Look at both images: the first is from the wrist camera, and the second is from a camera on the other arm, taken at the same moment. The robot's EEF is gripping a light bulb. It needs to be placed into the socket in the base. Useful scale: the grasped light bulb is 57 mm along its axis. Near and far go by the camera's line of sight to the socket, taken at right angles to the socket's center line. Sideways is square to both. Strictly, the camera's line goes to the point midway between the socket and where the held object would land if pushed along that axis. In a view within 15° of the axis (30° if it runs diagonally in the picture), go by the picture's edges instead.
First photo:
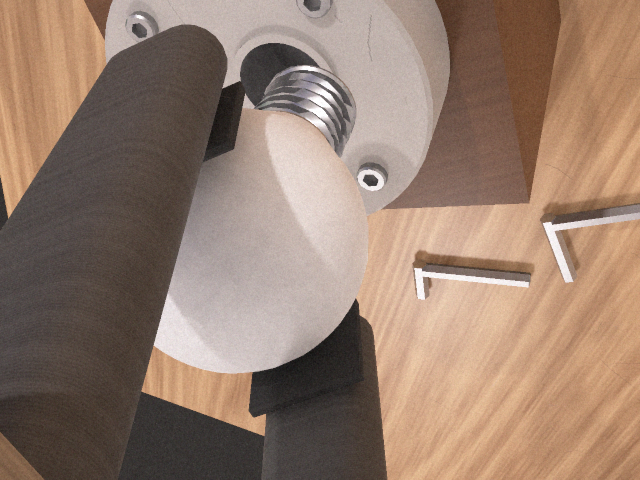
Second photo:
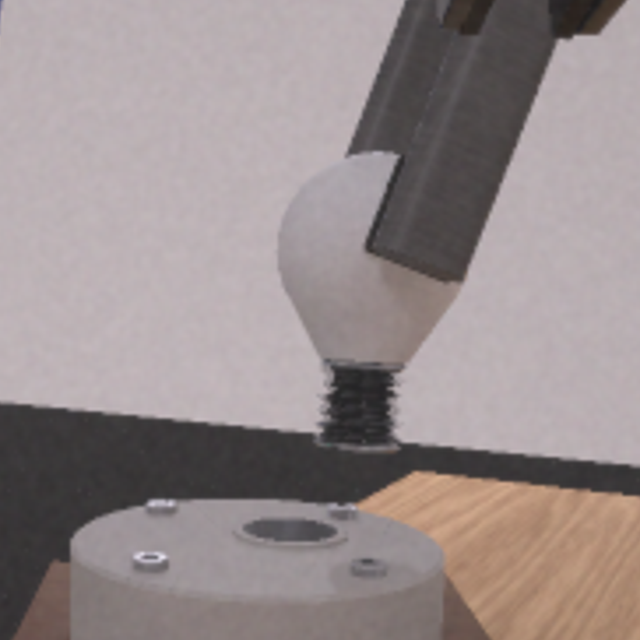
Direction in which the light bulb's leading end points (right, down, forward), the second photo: [-0.06, 0.99, 0.09]
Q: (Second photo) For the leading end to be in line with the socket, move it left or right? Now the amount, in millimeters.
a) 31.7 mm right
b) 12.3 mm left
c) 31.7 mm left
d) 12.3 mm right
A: b
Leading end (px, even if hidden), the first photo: [312, 106]
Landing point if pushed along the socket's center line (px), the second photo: [353, 525]
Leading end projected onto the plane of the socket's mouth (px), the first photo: [336, 59]
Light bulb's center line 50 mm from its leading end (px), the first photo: [207, 294]
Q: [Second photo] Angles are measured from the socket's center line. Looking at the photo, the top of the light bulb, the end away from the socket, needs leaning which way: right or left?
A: left
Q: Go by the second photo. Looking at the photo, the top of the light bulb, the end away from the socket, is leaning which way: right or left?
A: right
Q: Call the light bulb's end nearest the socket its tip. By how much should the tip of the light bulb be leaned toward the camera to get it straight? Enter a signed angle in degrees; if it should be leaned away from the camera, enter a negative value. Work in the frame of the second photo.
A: -5°
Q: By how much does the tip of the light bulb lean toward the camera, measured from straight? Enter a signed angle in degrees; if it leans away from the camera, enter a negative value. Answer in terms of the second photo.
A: 5°
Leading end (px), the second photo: [356, 447]
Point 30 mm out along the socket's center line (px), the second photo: [294, 377]
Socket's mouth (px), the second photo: [289, 529]
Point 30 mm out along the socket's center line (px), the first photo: [228, 178]
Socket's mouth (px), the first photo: [283, 84]
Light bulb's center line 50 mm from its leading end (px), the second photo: [377, 190]
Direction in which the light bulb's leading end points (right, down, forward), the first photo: [0.26, -0.61, 0.75]
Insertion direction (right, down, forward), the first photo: [0.29, -0.68, 0.68]
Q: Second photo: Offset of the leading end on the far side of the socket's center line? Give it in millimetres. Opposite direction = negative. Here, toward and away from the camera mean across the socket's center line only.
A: 5.3
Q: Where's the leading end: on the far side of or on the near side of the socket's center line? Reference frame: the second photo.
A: Far side
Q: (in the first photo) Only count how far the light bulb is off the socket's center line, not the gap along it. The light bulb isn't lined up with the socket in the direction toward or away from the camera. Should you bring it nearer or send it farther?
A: Farther
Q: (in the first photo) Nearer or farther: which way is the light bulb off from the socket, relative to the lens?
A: Nearer
